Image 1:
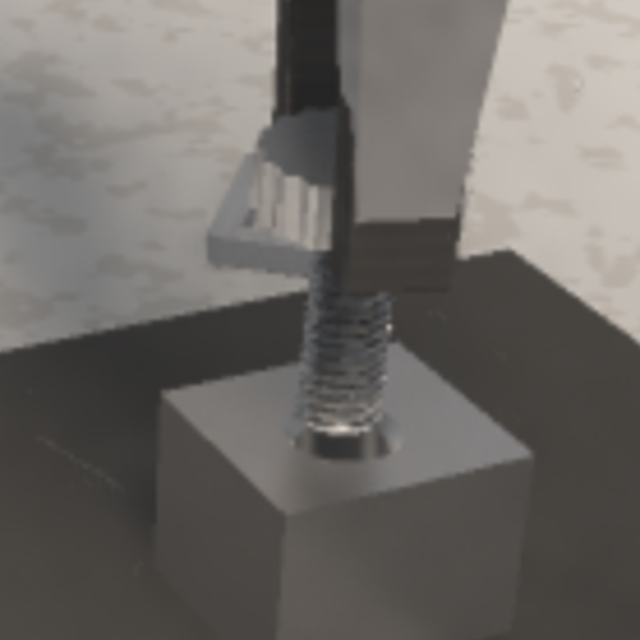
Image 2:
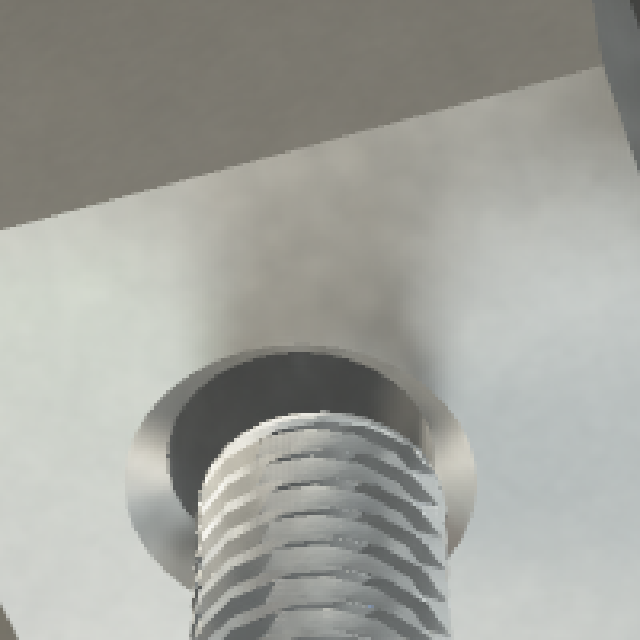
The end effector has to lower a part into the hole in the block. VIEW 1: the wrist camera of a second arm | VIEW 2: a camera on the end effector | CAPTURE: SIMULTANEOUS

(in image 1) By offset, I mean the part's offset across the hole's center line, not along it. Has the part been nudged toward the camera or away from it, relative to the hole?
Away from it
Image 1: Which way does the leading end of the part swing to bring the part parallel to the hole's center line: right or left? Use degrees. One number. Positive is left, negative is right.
-1
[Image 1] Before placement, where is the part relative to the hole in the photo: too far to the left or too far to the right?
It's too far to the left.
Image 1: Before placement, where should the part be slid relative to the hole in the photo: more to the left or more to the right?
It should be slid more to the right.
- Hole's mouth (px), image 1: (343, 431)
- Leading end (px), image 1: (337, 415)
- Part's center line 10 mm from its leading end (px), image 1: (345, 337)
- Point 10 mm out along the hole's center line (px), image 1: (350, 354)
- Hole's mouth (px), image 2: (300, 486)
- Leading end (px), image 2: (321, 503)
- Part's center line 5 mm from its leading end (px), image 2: (321, 594)
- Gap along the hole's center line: 2 mm
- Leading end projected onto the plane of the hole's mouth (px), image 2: (321, 474)
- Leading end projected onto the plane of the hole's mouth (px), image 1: (336, 428)
